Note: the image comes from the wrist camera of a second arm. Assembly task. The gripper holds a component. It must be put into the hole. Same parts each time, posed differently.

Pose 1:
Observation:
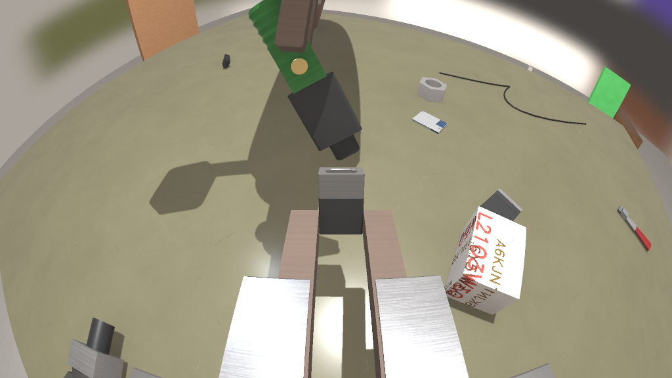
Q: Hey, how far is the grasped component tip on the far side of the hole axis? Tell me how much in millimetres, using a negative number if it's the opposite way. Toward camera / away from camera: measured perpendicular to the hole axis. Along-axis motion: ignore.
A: +13.2

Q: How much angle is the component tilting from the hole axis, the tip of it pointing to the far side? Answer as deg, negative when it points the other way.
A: +12

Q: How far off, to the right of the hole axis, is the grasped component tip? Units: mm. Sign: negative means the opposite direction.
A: +3.0

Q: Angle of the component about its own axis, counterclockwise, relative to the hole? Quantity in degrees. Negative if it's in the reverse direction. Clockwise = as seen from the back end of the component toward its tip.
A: +3

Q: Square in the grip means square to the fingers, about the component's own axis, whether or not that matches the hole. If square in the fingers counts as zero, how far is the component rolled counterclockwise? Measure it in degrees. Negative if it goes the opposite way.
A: -3

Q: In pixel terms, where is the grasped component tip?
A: (348, 154)

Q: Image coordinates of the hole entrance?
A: (341, 170)

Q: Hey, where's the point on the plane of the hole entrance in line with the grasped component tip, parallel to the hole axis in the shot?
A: (348, 163)

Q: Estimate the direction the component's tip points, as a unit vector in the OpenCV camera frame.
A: [0.45, 0.77, 0.45]

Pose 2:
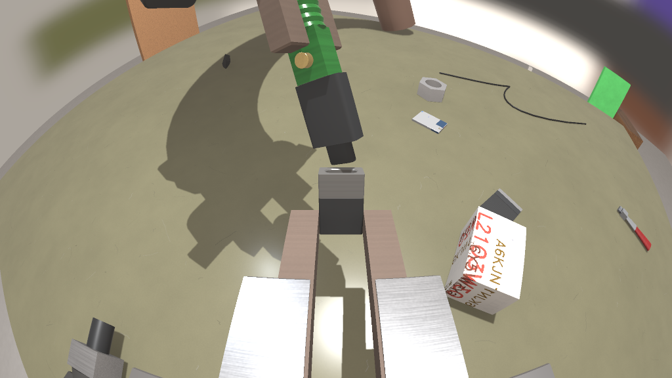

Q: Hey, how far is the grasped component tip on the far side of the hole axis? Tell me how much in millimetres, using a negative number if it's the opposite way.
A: +4.9

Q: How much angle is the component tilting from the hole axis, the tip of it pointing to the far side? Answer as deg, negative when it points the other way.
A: 0

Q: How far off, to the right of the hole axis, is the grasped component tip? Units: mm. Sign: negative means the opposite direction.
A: +0.9

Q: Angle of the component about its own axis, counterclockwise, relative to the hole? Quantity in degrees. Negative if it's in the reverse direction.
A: -29

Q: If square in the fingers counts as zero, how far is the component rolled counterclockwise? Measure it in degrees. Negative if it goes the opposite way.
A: 0

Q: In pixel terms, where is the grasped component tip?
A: (343, 162)

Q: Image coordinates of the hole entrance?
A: (341, 170)

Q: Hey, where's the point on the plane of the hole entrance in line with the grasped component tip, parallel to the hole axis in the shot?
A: (343, 167)

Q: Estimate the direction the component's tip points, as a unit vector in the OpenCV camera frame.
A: [0.27, 0.91, 0.31]

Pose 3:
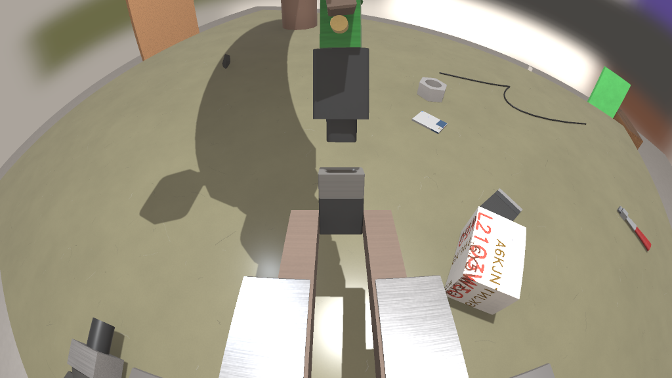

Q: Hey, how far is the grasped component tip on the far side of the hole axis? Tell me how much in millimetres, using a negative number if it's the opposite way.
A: -1.7

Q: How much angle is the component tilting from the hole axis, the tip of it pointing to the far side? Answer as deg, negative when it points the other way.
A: -2

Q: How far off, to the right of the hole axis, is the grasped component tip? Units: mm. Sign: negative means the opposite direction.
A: 0.0

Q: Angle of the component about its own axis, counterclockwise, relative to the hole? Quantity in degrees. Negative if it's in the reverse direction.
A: -7

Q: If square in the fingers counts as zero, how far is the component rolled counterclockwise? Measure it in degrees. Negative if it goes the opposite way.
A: -7

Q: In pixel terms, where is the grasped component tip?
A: (341, 141)

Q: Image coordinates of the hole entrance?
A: (341, 170)

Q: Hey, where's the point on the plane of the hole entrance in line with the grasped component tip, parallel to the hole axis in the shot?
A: (341, 171)

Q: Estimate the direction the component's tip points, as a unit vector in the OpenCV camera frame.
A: [0.00, 0.96, 0.29]

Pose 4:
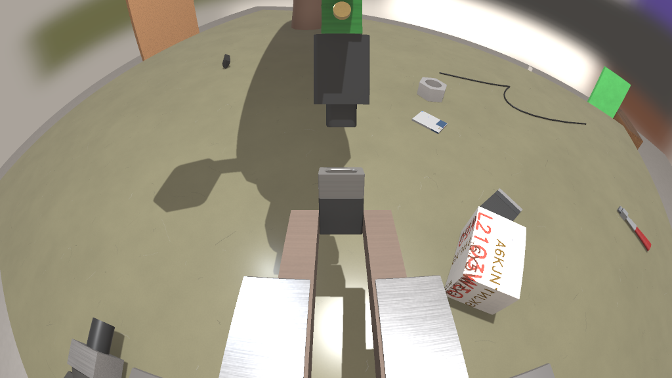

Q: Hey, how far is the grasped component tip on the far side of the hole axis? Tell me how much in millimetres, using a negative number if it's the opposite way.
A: 0.0

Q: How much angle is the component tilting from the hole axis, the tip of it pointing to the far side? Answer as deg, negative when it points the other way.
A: 0

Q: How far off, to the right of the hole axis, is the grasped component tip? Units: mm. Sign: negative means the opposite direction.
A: 0.0

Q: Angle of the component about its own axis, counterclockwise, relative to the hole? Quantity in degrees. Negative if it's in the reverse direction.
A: 0

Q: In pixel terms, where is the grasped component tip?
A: (341, 126)

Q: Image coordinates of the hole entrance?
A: (341, 170)

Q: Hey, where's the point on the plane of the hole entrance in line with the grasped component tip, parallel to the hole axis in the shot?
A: (341, 170)

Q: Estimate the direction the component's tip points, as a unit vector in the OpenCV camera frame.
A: [0.00, 0.95, 0.33]

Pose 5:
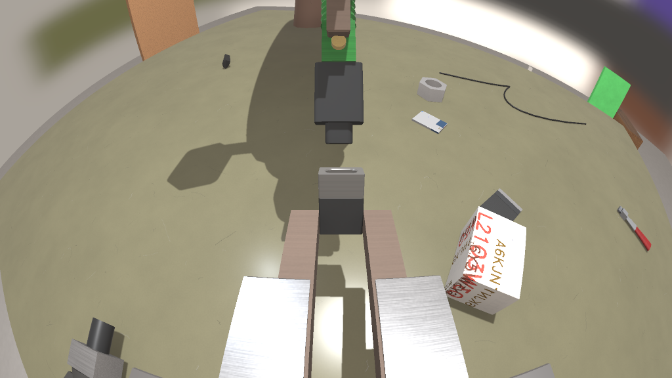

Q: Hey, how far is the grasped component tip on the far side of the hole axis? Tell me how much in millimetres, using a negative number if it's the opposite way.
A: +9.3

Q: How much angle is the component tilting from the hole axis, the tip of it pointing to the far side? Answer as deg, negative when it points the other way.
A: -14

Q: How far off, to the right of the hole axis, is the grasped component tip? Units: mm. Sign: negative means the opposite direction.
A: -1.0

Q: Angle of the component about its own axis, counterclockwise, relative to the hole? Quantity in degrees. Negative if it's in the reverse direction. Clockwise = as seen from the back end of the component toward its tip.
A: 0

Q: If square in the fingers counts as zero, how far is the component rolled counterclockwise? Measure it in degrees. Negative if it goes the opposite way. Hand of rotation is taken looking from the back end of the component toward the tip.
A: 0

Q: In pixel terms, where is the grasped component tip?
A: (339, 143)

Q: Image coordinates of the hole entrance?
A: (341, 170)

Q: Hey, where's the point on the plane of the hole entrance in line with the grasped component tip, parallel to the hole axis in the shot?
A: (338, 165)

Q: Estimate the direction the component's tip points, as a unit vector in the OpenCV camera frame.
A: [0.00, 1.00, 0.08]

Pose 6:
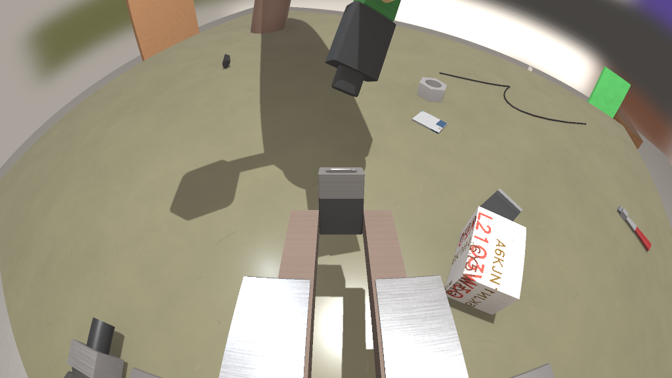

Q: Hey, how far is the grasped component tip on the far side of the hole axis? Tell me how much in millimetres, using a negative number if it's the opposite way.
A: +1.0

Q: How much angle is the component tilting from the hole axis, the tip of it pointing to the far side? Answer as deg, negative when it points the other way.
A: -9

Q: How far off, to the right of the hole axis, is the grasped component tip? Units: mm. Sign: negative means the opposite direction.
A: +1.2

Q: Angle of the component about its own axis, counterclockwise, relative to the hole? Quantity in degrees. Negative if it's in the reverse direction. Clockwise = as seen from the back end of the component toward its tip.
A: +25

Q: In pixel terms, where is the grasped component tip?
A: (344, 91)

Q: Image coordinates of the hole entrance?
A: (341, 170)

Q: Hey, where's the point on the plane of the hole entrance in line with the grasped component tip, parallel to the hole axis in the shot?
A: (344, 170)

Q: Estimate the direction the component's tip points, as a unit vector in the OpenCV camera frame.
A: [-0.31, 0.93, 0.18]

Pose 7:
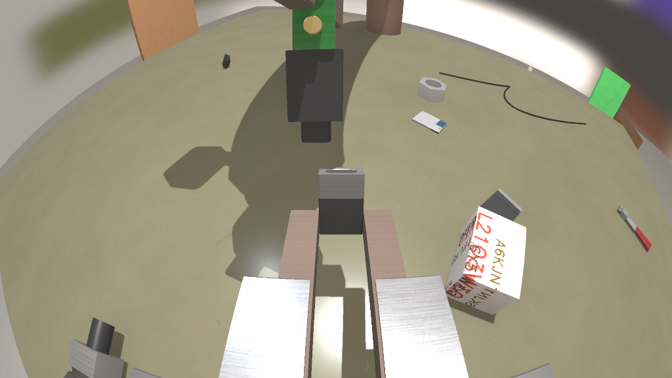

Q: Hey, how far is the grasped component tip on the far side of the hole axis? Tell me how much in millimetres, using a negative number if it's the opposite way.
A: +1.0

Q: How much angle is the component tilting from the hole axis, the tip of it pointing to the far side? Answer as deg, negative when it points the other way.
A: +7

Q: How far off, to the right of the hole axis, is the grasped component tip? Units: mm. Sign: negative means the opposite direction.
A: -9.8

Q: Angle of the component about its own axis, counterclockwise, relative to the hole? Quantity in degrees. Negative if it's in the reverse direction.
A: -1

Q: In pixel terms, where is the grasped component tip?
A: (316, 141)

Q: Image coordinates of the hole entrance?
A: (341, 170)

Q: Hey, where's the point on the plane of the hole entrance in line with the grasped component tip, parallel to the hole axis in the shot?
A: (316, 170)

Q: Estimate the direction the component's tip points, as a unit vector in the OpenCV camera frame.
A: [0.00, 0.90, 0.44]

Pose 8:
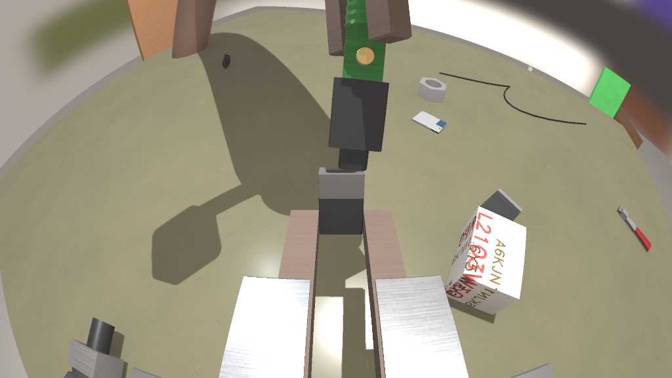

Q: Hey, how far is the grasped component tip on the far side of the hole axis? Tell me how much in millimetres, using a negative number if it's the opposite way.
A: +1.2

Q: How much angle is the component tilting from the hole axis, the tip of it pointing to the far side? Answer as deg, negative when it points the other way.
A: +1

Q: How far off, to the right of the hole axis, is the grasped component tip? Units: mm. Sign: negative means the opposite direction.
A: +4.5

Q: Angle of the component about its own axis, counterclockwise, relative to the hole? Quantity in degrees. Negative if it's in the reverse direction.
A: -1

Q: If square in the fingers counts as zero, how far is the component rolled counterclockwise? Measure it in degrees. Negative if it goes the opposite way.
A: -30

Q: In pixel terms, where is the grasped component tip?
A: (352, 168)

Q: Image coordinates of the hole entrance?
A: (341, 170)

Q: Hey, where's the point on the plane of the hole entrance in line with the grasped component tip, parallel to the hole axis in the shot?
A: (352, 170)

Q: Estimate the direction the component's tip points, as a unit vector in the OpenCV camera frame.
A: [-0.08, 0.94, 0.34]
